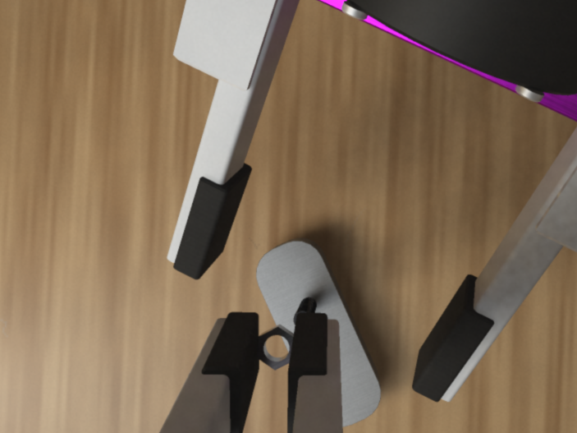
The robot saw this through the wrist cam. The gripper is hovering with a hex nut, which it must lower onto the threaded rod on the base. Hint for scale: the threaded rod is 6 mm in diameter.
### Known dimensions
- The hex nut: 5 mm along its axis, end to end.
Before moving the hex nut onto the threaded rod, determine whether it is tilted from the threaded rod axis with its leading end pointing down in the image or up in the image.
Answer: Down

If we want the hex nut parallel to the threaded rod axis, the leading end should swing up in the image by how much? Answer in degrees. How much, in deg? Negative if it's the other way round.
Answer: 5.4

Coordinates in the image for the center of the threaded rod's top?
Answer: (302, 320)

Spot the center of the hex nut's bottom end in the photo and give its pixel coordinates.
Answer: (278, 344)

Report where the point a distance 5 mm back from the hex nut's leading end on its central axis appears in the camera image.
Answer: (276, 348)

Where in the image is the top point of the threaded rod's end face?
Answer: (302, 310)

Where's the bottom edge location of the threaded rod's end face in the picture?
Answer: (302, 329)

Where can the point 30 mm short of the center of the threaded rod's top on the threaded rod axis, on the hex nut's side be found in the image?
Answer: (291, 346)

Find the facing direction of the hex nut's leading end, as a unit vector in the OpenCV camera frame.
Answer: [-0.02, 0.11, 0.99]

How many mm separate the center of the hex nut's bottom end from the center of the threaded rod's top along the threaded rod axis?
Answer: Can't tell exactly from nearly end-on: about 19 to 38 mm. A look from the side would help.

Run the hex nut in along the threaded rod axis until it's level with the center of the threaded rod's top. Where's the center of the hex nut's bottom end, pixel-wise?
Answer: (289, 323)

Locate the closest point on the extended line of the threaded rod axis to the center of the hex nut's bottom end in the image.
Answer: (293, 341)
